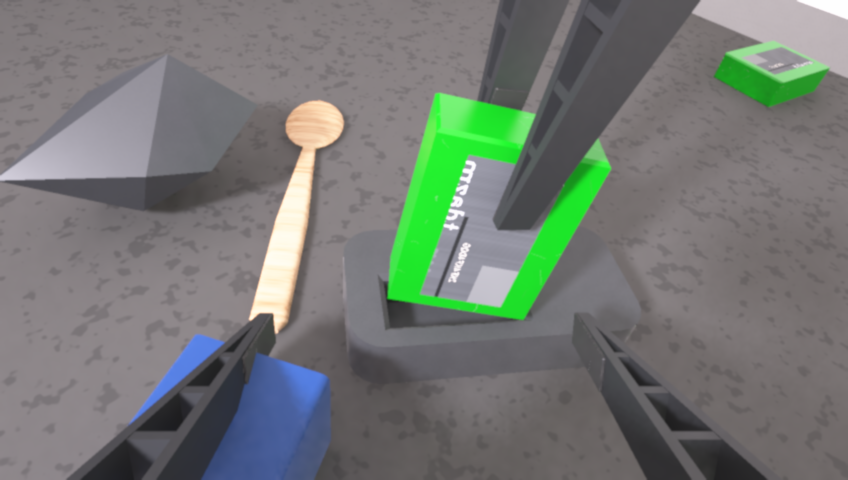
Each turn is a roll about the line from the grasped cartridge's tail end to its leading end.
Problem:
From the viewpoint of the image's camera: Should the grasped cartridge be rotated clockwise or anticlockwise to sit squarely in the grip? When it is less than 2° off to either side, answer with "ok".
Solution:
anticlockwise
